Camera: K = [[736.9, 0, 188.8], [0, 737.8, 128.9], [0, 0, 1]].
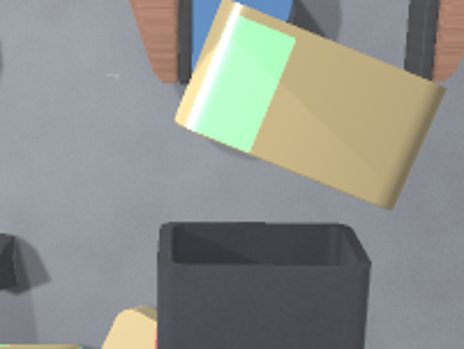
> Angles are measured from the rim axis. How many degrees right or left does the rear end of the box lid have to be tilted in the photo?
20° left.
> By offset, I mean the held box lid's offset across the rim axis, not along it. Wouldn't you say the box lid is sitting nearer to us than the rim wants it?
No
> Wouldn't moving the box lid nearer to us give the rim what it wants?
Yes
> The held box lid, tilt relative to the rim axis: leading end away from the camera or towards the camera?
Towards
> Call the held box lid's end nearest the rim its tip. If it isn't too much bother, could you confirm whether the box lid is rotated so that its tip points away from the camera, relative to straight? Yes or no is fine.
No
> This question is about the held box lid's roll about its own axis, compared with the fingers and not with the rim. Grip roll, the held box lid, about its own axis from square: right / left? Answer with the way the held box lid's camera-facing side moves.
Left
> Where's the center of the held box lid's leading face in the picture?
(279, 158)
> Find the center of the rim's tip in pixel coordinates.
(260, 243)
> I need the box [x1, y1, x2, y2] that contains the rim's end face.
[156, 221, 375, 269]
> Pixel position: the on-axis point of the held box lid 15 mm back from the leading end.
(314, 74)
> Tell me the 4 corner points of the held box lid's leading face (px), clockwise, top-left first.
(177, 111), (367, 187), (400, 215), (172, 124)
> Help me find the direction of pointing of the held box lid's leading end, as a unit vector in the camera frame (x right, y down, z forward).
[-0.37, 0.92, 0.11]
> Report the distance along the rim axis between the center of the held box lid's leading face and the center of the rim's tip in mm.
13.0 mm
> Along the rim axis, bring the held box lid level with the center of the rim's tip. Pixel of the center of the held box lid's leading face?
(276, 232)
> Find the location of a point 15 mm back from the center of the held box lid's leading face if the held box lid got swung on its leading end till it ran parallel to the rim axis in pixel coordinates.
(283, 69)
